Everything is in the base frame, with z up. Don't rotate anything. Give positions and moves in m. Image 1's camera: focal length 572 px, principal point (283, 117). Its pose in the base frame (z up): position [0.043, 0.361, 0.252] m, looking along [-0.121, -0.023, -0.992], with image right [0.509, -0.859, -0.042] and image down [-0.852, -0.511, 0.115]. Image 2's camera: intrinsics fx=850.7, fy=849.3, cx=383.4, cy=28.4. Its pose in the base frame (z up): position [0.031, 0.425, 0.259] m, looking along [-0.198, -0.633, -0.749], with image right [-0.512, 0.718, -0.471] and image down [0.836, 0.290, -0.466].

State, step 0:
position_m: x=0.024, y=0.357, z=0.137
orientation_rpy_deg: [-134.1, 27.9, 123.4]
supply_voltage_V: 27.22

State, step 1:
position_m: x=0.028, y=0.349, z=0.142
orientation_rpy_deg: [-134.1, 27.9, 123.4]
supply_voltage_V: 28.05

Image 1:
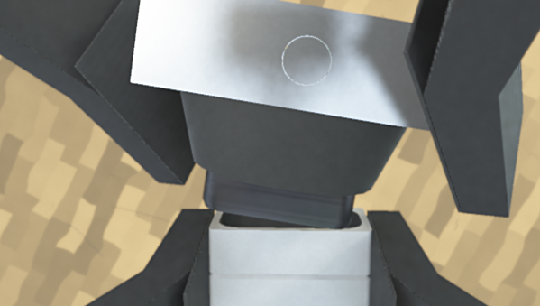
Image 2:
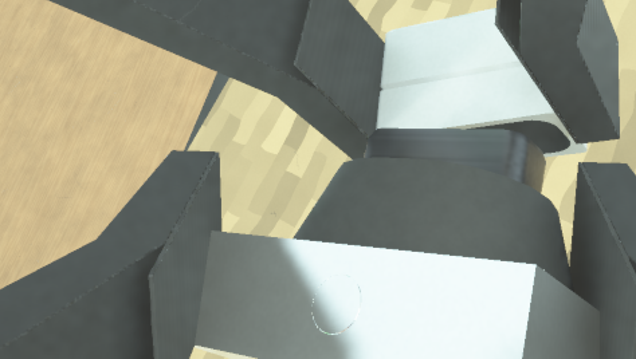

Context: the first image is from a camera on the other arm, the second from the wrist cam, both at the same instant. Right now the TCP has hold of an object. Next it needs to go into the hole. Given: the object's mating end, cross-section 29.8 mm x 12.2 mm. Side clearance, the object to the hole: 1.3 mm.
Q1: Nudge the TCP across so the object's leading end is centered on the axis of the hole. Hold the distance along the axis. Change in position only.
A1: x=0.002, y=-0.002, z=-0.016
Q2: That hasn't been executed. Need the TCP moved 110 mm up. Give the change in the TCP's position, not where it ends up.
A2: x=0.000, y=0.000, z=0.110
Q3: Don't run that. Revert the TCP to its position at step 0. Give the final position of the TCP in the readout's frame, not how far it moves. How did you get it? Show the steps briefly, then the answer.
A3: Now at x=0.028, y=0.349, z=0.142
Move by x=-0.004, y=0.008, z=-0.005
x: 0.028 - 0.004 = 0.024
y: 0.349 + 0.008 = 0.357
z: 0.142 - 0.005 = 0.137
Answer: x=0.024, y=0.357, z=0.137
